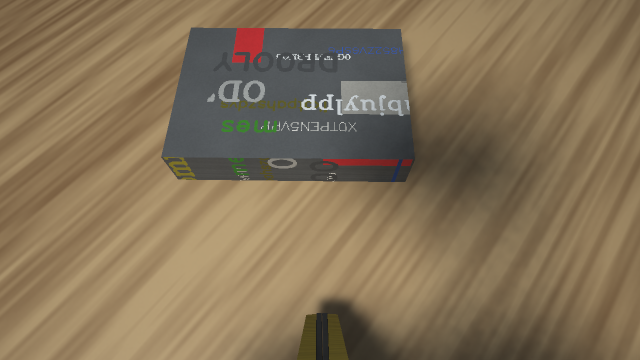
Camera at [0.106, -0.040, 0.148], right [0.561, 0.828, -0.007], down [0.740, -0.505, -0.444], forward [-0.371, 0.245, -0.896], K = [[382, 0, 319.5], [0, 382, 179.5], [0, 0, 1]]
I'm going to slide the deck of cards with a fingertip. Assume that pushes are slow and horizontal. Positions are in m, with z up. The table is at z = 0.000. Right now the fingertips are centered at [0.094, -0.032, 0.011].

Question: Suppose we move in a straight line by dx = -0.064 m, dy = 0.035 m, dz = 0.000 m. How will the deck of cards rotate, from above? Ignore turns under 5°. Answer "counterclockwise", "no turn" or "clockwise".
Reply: no turn

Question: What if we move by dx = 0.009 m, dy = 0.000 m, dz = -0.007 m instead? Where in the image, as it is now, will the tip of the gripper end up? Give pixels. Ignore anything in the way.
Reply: [336, 346]

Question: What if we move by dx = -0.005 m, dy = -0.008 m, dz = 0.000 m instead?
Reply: [294, 321]

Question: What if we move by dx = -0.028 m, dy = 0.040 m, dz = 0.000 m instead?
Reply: [365, 198]
